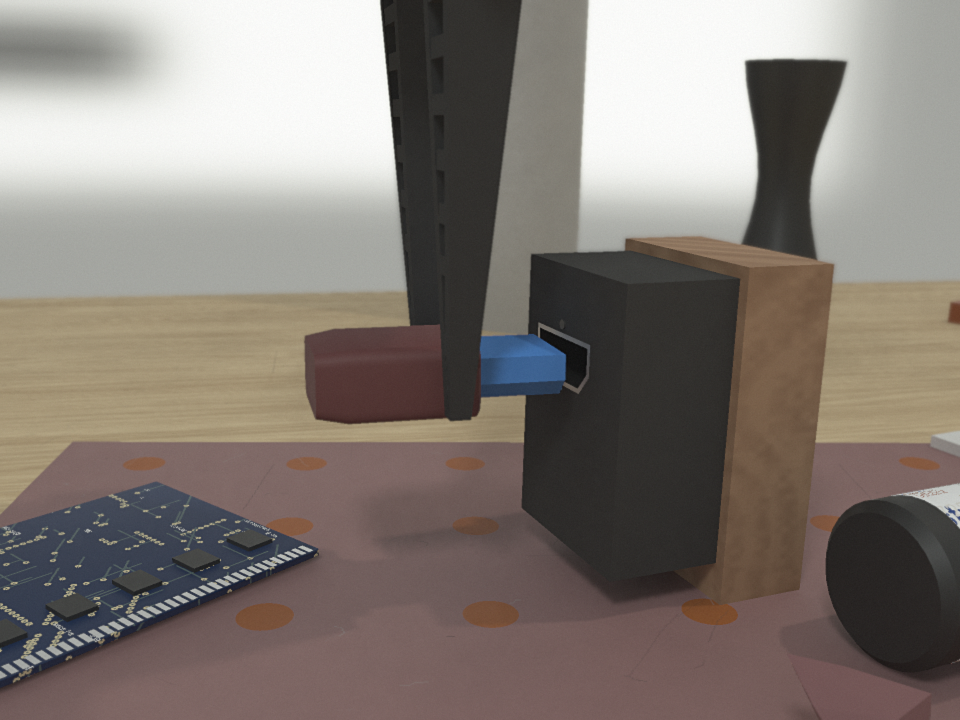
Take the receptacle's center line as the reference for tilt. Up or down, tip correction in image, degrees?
Up 2°
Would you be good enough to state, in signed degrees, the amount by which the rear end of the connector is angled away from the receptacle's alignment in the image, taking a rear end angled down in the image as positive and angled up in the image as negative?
-2°
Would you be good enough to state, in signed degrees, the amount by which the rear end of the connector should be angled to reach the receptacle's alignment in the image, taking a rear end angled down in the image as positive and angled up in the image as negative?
+2°
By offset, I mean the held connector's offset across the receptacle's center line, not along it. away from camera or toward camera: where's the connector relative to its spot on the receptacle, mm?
toward camera, 1.8 mm
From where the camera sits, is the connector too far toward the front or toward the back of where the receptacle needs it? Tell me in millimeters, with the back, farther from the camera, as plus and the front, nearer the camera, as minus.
-1.8 mm
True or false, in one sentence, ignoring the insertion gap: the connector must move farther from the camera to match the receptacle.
True, it must move farther from the camera.
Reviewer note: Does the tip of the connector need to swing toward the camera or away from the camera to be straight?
The tip needs to swing 8° away from the camera.
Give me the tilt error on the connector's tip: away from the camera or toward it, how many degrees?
Toward the camera, 8°
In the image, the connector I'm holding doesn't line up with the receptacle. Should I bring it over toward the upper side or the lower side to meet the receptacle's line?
upper
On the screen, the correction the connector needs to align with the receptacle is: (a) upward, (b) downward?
(a) upward
